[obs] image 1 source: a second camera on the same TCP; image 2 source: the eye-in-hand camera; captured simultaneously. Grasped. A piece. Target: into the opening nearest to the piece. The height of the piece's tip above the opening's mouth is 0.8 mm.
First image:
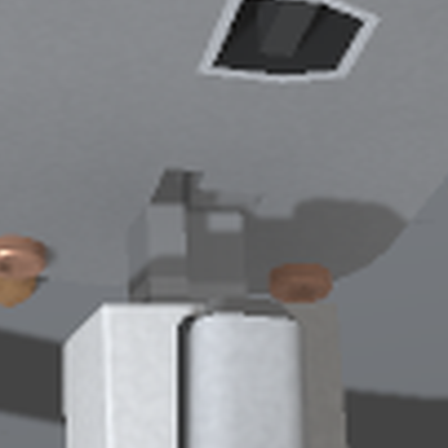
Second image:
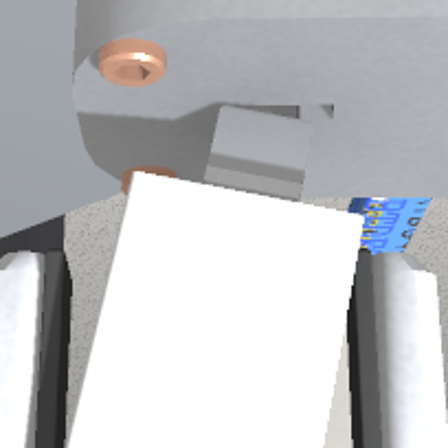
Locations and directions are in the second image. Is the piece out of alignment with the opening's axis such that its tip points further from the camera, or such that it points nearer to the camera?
Nearer
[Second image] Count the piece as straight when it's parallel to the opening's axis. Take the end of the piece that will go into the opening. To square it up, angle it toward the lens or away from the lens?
Away from the lens
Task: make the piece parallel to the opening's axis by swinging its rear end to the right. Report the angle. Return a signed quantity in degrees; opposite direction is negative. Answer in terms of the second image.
12
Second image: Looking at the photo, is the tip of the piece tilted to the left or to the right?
To the right.
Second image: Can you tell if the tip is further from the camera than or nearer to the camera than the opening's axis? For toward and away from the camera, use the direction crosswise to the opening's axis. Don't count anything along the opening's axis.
Nearer
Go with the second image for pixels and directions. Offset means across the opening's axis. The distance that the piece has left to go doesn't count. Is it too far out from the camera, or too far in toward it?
Too far in toward the camera, 1.3 mm.
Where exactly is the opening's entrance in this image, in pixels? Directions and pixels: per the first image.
(207, 198)
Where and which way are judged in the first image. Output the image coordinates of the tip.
(187, 215)
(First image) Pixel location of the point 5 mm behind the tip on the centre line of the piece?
(190, 279)
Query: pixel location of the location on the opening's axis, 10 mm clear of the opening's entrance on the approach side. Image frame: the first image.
(207, 320)
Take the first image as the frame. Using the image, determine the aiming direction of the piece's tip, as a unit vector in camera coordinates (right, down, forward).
[-0.05, -0.97, 0.24]
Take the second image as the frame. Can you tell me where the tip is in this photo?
(266, 128)
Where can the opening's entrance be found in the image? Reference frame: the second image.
(284, 125)
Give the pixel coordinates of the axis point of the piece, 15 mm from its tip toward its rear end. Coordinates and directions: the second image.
(231, 296)
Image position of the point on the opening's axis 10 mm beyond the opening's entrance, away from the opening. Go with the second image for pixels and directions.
(287, 233)
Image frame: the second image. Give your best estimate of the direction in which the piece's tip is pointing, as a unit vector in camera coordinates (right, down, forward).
[0.21, -0.91, 0.35]
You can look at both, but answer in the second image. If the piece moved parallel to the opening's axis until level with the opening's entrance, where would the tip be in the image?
(266, 120)
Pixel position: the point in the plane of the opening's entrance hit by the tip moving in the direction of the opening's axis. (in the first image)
(187, 205)
